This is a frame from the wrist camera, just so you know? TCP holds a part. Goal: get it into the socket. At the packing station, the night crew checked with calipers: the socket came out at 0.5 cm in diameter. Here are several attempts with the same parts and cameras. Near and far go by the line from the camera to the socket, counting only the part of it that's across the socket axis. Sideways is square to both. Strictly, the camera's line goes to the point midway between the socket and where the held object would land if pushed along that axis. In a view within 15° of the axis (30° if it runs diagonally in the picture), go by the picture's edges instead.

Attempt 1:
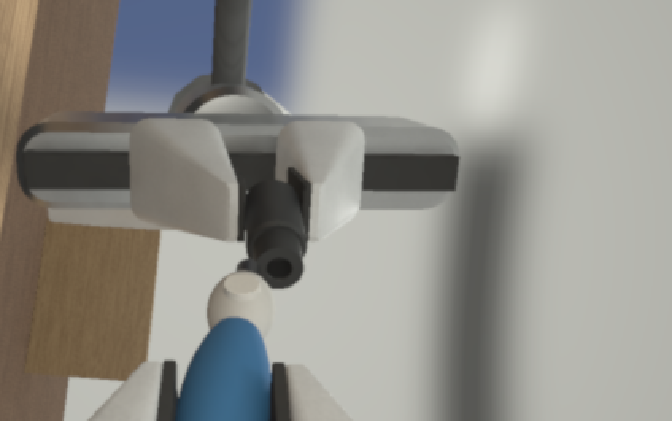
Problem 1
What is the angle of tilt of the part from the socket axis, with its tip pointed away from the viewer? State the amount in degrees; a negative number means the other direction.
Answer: 1
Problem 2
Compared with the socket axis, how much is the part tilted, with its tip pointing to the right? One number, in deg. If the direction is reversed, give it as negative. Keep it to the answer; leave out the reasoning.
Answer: 7
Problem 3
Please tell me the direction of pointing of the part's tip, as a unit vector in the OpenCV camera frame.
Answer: [0.12, -0.51, 0.85]

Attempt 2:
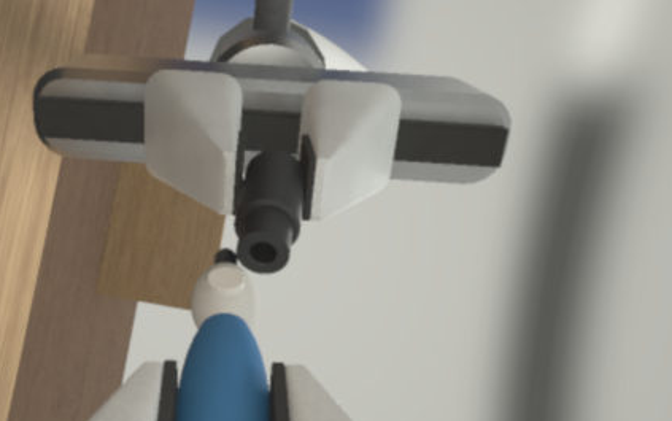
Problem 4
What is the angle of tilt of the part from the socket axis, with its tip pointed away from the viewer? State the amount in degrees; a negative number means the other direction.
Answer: 3
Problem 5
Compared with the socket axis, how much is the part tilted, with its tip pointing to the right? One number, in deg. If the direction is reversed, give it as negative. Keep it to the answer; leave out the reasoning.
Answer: -7
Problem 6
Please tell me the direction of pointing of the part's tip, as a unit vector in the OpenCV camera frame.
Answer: [0.00, -0.57, 0.82]

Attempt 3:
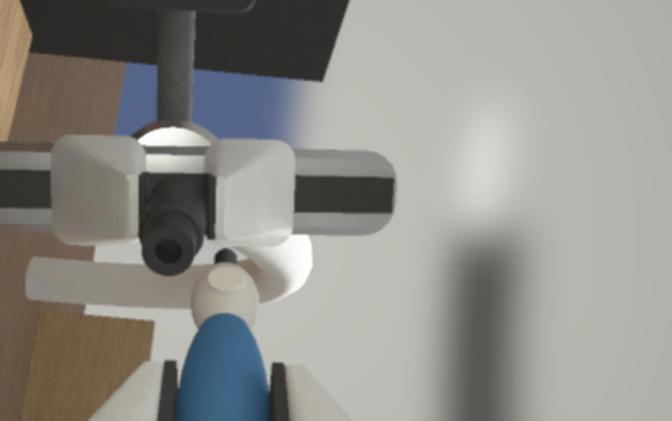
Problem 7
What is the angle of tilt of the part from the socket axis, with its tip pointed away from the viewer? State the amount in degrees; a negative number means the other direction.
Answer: -12
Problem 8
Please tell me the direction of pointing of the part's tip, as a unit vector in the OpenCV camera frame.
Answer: [0.00, -0.57, 0.82]

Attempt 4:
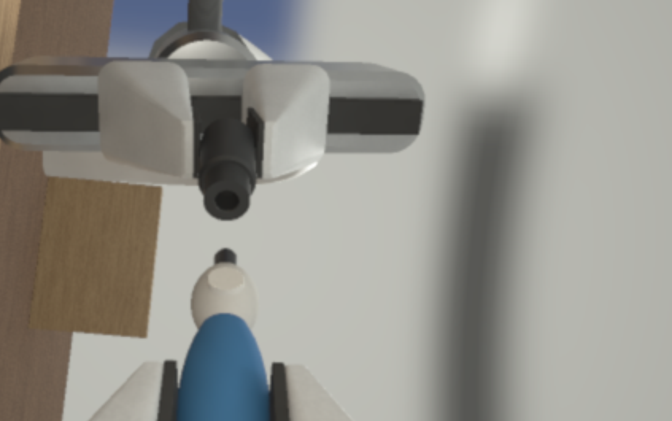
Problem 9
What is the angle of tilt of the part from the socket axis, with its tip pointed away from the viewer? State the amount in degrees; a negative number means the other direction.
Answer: 0
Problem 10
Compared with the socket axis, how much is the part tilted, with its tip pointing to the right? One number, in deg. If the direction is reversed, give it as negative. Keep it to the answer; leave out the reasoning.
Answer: 0
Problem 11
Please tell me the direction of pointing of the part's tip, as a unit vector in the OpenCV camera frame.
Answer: [0.00, -0.57, 0.82]

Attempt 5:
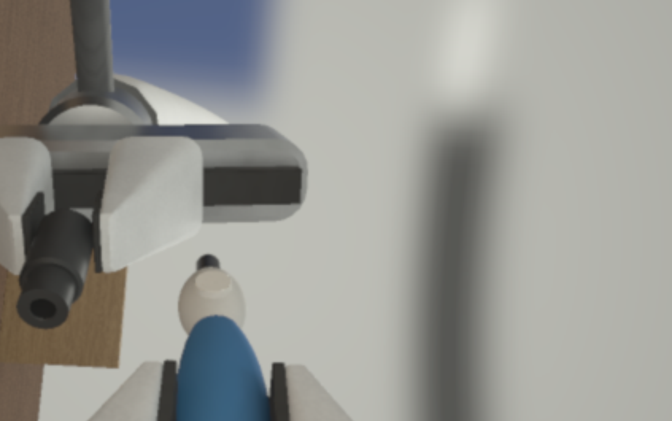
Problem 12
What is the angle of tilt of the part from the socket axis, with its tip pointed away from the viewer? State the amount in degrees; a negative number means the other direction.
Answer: 1
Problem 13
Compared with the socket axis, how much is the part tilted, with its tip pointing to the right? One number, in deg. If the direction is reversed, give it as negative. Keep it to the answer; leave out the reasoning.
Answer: -3
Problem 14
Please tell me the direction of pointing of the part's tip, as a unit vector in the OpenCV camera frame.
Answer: [-0.09, -0.54, 0.84]

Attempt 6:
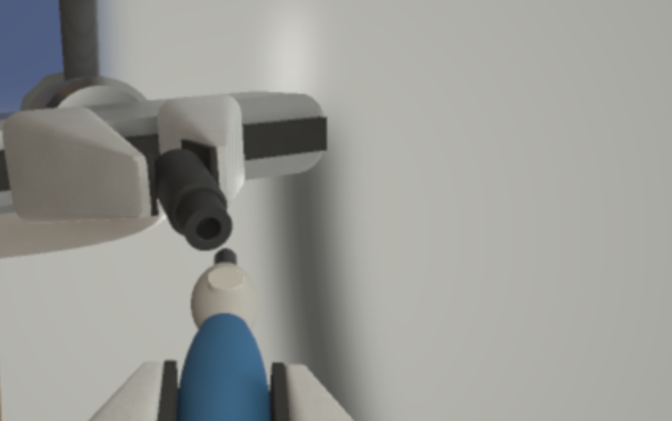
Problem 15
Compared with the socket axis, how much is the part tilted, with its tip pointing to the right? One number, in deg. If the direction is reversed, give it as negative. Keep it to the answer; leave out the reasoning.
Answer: 18
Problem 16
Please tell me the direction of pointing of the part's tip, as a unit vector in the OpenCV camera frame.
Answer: [0.00, -0.57, 0.82]

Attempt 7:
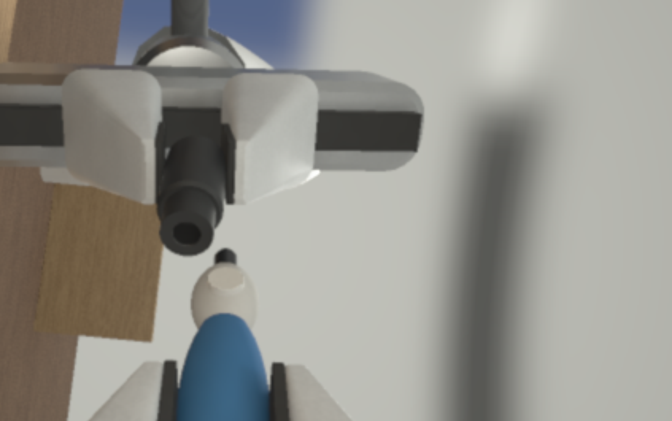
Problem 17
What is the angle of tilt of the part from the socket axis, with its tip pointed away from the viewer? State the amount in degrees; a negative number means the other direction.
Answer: 0
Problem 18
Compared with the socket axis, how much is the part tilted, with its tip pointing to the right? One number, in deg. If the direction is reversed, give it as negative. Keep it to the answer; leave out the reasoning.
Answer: -1
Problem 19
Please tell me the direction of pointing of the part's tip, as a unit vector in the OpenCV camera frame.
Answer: [0.00, -0.57, 0.82]

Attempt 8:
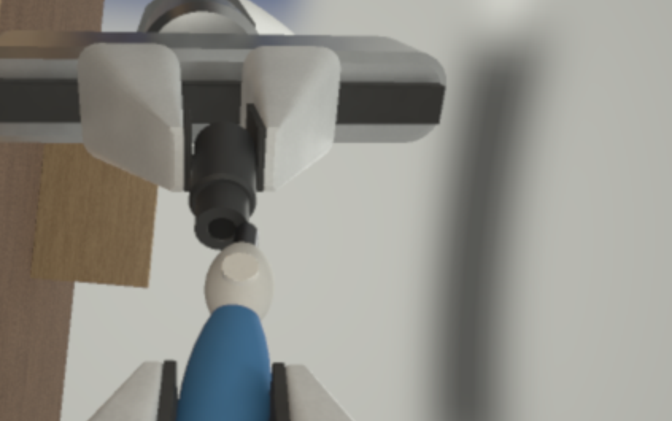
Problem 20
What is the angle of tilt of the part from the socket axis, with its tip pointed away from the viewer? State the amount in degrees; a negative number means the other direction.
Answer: -6
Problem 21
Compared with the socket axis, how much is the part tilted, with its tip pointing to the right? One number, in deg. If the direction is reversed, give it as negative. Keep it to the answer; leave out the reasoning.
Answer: 6
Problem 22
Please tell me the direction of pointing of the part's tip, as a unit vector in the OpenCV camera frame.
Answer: [0.11, -0.71, 0.70]
